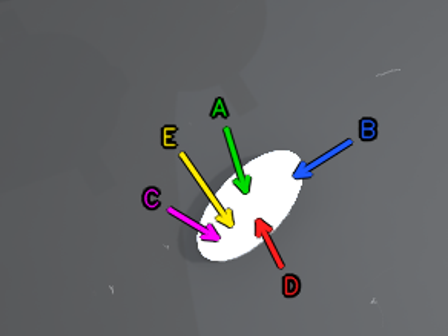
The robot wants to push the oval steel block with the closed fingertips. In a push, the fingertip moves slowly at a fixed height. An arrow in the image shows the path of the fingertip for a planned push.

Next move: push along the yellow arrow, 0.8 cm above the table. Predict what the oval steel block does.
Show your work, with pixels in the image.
The push goes from [181, 154] to [230, 224].
In the image, it goes mostly down.
The center of mass is at [250, 206].
The push's line passes left of the center of mass.
Pushing down, left of the center of mass, turns it counterclockwise.
Answer: It slides, and turns counterclockwise by about 35° (seen from above).
